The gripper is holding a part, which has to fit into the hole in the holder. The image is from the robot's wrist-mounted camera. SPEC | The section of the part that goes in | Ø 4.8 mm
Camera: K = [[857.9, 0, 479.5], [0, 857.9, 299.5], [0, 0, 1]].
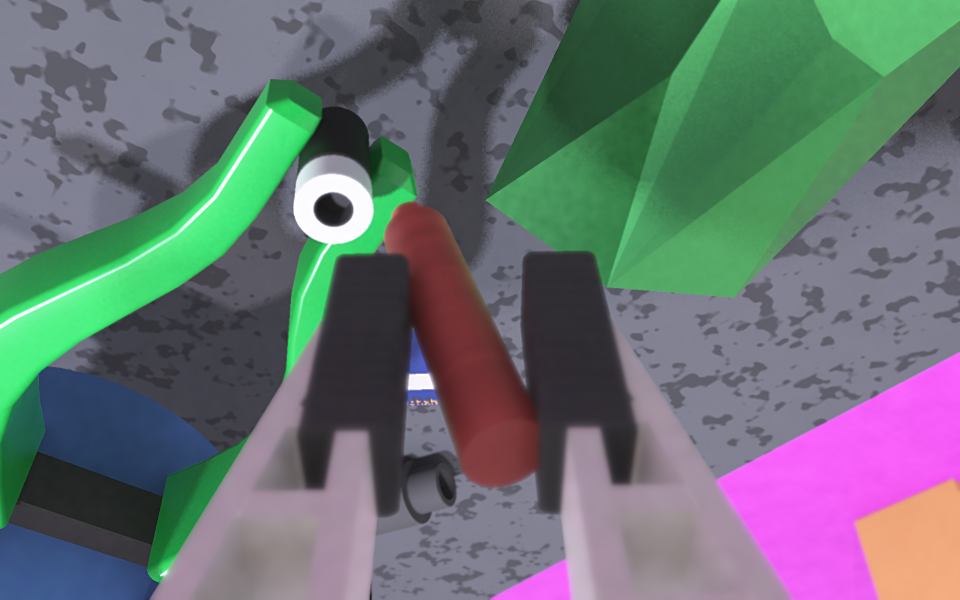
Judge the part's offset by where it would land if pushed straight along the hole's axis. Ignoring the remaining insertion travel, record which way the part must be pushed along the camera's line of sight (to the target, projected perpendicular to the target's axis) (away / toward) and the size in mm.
Away, 0.7 mm
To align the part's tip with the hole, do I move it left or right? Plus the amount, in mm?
left, 9.8 mm
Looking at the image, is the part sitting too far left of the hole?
No
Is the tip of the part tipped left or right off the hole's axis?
left
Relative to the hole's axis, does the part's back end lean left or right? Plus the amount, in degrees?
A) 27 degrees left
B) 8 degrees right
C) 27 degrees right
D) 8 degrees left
B
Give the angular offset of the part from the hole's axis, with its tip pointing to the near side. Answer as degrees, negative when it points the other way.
0
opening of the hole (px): (333, 209)
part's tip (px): (408, 216)
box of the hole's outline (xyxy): [313, 191, 354, 227]
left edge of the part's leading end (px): (390, 218)
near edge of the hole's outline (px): (332, 191)
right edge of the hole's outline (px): (354, 209)
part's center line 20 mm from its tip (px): (443, 302)
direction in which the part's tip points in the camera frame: [-0.26, -0.56, 0.79]
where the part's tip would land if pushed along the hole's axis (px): (407, 202)
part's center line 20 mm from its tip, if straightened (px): (419, 304)
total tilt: 8 degrees
